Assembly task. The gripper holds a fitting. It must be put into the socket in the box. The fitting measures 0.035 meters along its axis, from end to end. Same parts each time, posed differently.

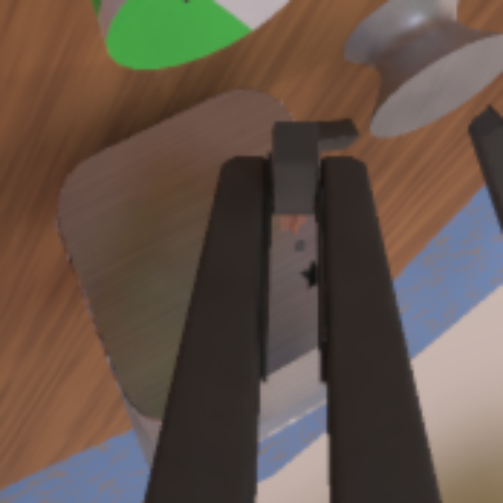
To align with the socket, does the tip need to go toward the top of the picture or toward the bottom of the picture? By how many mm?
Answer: down, 0.6 mm

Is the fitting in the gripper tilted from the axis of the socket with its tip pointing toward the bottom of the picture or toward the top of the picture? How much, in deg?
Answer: down, 0.3°
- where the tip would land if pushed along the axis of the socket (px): (290, 271)

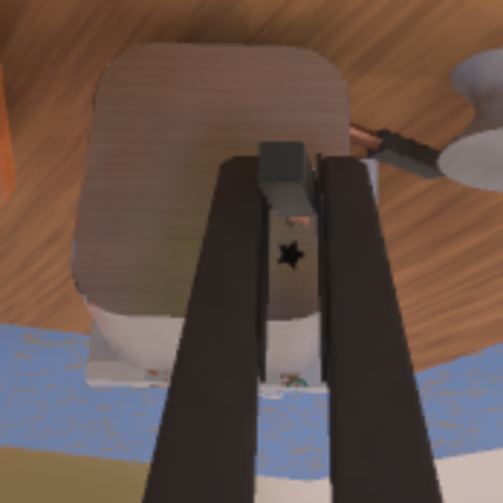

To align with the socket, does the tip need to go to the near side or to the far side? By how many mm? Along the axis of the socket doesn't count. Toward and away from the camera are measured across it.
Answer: near side, 1.4 mm

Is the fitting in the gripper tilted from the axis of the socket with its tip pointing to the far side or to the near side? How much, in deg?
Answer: far side, 7.2°
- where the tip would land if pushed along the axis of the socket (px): (302, 245)

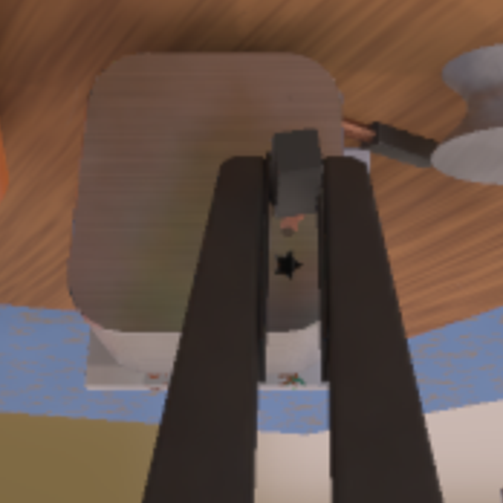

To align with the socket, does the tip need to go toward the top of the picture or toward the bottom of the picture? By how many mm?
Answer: down, 2.5 mm

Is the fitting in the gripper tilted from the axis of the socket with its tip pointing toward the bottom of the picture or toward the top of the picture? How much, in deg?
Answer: up, 0.8°
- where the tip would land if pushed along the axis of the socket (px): (290, 249)

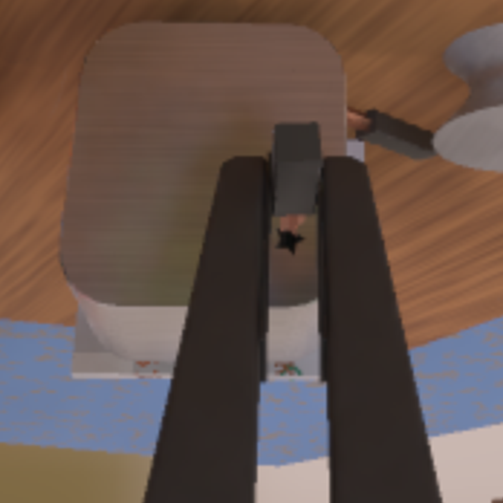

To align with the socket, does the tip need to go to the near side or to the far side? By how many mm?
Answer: 0.0 mm

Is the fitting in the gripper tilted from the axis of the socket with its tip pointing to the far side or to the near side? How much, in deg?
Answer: 0.0°
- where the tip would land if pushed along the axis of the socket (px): (289, 238)

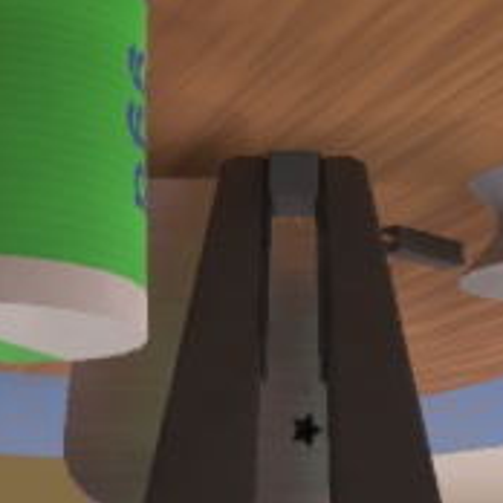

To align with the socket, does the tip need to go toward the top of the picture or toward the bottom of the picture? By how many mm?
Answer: down, 28.7 mm

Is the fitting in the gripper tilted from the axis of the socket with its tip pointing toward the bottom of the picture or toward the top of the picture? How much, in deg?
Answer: up, 7.5°
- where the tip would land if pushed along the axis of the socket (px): (293, 232)

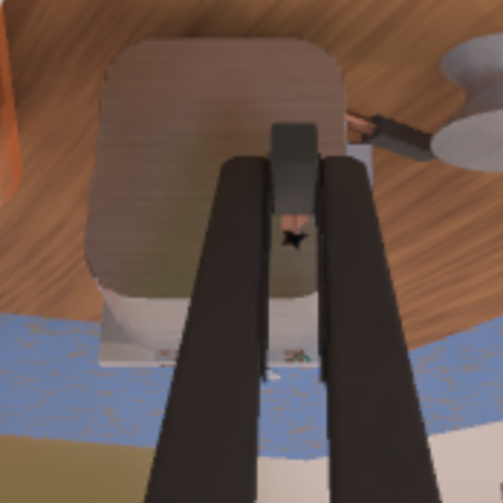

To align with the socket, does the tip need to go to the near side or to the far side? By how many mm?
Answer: far side, 5.2 mm

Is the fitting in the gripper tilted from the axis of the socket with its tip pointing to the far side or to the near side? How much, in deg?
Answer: 0.0°
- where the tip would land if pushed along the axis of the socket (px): (293, 267)

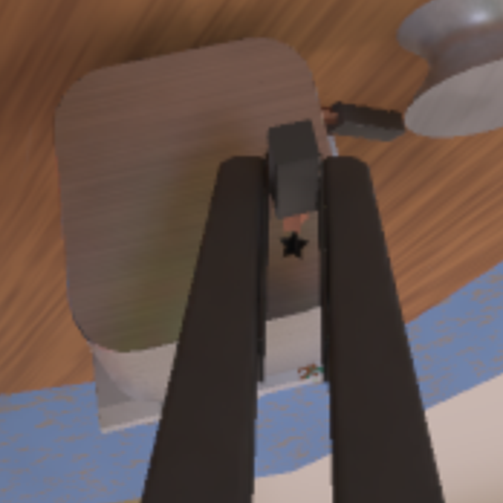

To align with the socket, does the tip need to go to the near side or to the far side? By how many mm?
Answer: 0.0 mm

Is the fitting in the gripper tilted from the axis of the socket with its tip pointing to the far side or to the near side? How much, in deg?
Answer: far side, 0.3°
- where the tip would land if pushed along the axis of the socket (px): (293, 245)

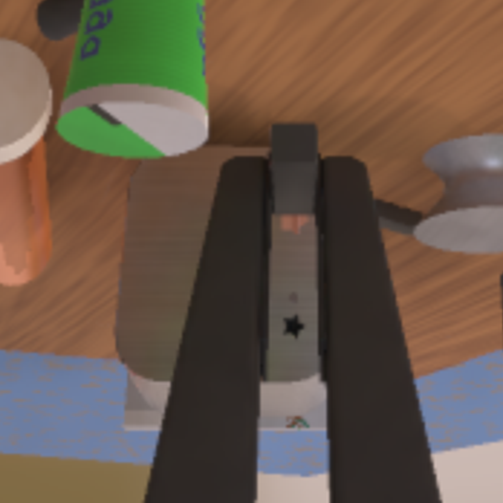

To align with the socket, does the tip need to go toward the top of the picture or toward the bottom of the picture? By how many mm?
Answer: 0.0 mm

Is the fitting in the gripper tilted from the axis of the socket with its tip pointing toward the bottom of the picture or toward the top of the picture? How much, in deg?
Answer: 0.0°
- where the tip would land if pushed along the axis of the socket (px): (293, 326)
